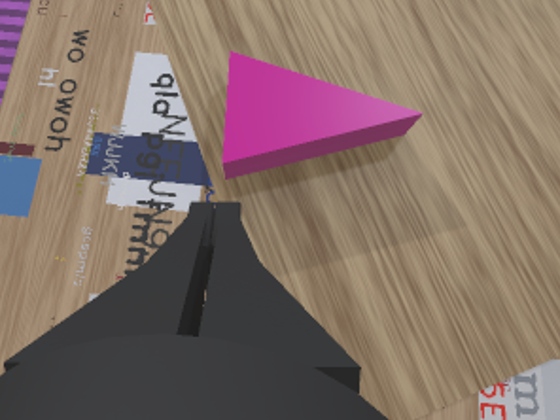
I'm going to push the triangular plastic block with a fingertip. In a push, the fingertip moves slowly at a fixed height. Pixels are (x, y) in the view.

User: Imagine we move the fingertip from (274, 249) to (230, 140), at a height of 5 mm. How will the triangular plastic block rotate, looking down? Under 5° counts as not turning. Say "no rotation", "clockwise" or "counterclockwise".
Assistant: clockwise
